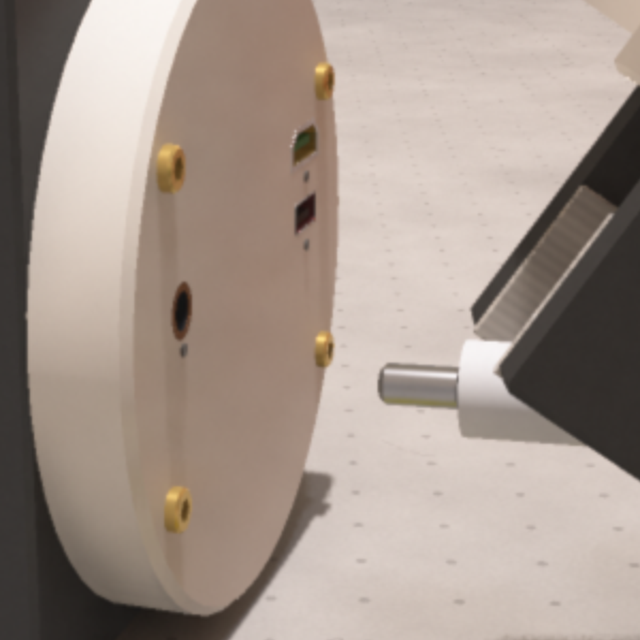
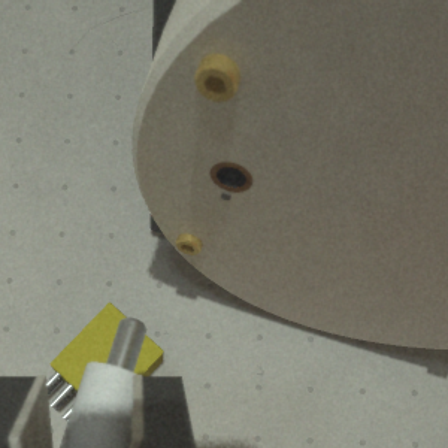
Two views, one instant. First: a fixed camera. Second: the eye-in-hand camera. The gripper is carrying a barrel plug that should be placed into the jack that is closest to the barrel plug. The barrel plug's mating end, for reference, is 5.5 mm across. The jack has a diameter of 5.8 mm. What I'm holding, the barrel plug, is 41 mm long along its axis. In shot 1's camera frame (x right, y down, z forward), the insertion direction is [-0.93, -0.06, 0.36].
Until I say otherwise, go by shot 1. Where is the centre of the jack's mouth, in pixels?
[181, 311]
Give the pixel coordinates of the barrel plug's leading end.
[380, 383]
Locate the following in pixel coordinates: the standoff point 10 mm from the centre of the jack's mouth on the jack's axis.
[249, 317]
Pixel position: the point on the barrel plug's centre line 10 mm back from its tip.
[457, 388]
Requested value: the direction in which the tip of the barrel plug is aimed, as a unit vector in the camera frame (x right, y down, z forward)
[-0.94, -0.03, 0.34]
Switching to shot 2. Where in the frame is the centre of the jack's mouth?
[231, 177]
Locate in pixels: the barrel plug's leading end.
[134, 321]
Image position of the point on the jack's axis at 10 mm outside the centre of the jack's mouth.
[215, 225]
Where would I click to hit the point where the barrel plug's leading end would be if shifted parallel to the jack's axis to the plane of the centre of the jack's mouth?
[183, 178]
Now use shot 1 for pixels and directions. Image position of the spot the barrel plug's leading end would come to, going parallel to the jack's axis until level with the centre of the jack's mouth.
[160, 361]
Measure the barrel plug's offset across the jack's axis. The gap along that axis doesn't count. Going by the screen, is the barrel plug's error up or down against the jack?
The error is down on the screen.
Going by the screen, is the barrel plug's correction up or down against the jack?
The correction is up on the screen.
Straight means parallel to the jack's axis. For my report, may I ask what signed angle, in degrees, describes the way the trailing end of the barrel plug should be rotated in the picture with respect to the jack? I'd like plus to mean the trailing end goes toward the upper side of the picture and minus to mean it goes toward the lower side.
-2°
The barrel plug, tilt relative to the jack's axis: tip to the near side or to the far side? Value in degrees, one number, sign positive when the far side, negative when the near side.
-1
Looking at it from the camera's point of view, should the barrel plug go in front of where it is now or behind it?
behind
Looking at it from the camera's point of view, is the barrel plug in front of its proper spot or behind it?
front
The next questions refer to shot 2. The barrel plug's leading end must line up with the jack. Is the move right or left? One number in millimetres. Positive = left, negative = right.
-8.7
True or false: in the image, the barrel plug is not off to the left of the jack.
False
